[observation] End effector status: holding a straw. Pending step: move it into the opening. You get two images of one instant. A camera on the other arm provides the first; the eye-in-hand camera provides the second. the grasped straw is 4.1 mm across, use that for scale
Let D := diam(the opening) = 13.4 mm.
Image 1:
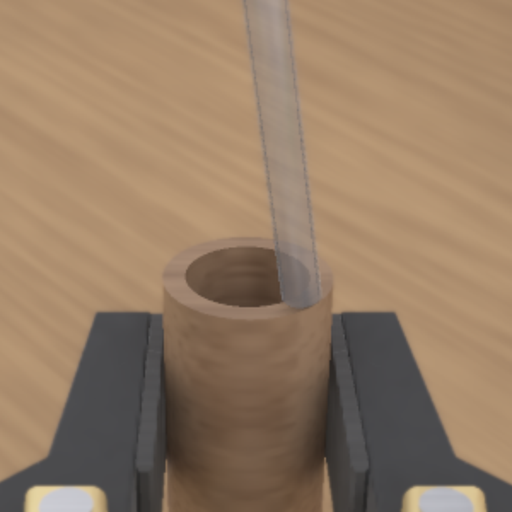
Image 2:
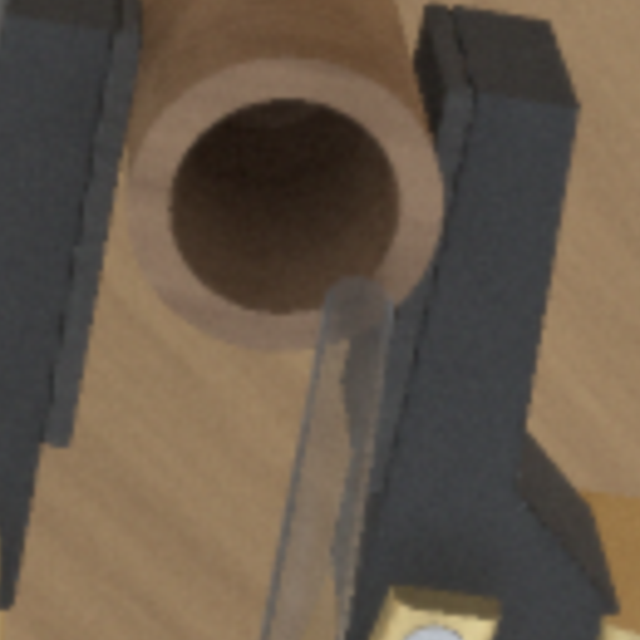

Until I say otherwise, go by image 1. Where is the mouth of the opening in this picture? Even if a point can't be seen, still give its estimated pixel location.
(247, 275)

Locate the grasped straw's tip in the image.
(301, 295)

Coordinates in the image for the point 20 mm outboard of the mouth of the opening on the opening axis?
(250, 98)

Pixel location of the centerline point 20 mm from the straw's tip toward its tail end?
(280, 121)

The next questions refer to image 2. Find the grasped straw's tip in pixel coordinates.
(358, 308)

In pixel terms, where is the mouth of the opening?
(284, 208)

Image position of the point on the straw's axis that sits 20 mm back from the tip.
(328, 483)

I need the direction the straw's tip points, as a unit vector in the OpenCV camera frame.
[0.10, -0.53, 0.84]

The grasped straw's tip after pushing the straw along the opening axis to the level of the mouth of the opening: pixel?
(358, 304)

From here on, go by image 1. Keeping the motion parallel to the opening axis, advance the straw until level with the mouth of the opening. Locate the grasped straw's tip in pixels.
(301, 299)

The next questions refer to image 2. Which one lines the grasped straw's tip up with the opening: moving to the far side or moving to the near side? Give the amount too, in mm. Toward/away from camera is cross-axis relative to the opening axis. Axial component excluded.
6.7 mm to the near side

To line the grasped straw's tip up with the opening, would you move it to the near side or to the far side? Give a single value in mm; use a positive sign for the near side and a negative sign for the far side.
6.7

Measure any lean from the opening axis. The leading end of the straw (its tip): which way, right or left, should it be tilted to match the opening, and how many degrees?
Left, 9°

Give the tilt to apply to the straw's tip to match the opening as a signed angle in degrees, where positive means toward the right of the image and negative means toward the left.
-9°

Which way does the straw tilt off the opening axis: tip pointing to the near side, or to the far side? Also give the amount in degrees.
2° to the near side

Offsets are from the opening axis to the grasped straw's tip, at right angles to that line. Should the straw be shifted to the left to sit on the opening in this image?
Yes

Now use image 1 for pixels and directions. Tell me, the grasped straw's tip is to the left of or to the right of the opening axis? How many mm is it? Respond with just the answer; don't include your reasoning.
5.7 mm right

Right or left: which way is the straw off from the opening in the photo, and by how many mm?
Right, 5.7 mm
